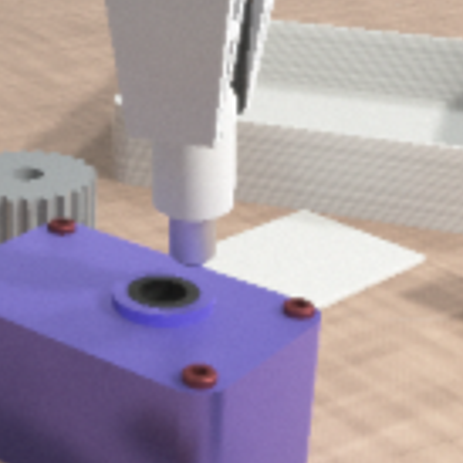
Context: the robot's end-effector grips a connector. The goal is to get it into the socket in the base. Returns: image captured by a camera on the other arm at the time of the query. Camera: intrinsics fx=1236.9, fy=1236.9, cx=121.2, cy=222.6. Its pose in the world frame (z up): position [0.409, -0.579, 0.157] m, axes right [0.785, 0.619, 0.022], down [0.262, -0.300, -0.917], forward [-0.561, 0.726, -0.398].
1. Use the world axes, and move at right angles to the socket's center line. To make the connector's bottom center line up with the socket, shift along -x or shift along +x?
-x

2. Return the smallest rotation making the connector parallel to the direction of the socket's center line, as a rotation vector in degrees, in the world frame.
[-7, -2, 0]

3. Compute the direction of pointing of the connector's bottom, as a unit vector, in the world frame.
[-0.03, 0.11, -0.99]

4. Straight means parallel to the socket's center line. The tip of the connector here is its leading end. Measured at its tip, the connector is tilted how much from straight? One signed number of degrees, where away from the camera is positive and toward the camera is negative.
+7°

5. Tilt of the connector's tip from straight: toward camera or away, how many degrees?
Away, 7°

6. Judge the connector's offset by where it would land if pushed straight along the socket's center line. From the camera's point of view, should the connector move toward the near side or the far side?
Toward the near side.

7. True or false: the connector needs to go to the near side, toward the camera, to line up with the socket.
True

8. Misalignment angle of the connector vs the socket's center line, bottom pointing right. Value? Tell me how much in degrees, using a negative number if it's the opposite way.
2

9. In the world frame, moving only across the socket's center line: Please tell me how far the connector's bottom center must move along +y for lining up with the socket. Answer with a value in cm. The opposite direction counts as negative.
-0.7

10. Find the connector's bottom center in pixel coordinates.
(192, 258)

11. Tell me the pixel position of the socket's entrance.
(163, 291)

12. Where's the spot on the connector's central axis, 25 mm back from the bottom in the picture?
(193, 153)

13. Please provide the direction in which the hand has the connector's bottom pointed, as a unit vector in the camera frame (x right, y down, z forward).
[0.02, 0.87, 0.50]

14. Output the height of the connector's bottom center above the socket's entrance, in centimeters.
0.6 cm

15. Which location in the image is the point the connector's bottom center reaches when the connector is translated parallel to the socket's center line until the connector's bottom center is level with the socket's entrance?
(191, 283)

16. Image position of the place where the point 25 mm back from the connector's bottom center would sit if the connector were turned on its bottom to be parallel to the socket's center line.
(197, 148)
